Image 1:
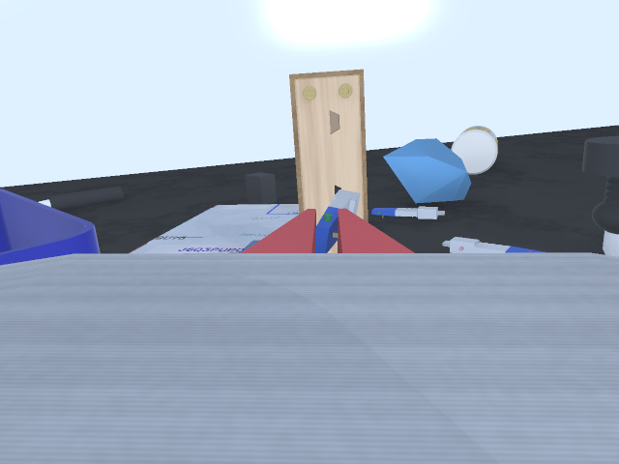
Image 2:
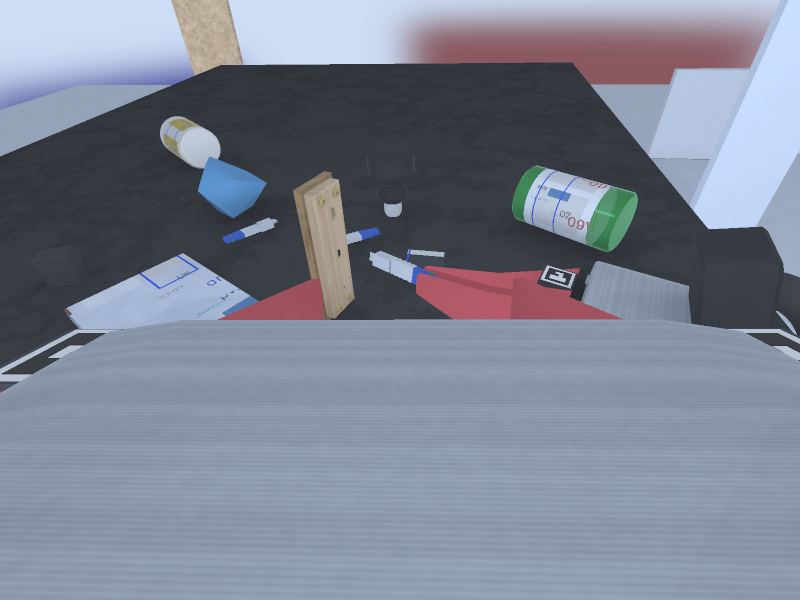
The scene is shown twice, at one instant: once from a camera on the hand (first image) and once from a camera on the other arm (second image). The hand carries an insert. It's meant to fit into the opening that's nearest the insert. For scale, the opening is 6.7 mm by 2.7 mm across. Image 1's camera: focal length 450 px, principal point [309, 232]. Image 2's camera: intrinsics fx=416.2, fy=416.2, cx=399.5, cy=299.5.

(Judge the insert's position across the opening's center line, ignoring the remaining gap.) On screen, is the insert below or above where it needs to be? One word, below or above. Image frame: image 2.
above
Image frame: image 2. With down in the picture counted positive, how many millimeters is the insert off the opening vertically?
-4 mm
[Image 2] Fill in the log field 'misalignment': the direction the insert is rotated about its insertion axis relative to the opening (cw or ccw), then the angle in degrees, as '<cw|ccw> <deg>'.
cw 12
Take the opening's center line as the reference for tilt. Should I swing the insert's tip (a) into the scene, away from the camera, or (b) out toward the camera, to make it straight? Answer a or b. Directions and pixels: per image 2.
b
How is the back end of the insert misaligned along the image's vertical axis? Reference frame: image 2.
Tilted down
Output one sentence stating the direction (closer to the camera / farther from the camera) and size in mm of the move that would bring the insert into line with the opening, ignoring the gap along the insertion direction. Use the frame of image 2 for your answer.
Move it 2 mm closer to the camera.
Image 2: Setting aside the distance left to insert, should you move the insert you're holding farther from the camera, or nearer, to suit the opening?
Nearer
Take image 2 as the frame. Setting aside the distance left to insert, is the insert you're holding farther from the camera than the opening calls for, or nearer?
Farther
